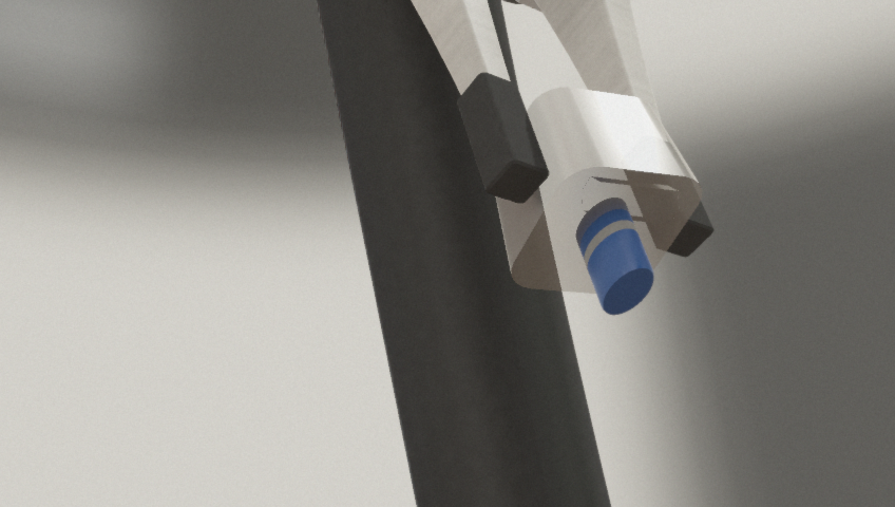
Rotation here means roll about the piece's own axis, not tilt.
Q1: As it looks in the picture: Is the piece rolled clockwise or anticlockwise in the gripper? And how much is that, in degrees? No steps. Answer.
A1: Anticlockwise, 13°
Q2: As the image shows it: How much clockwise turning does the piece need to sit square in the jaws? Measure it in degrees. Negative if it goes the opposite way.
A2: +13
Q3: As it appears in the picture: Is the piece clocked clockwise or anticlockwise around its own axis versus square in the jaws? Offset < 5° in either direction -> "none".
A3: Anticlockwise
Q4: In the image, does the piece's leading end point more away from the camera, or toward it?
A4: Toward
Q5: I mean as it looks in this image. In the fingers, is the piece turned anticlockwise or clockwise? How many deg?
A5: Anticlockwise, 13°
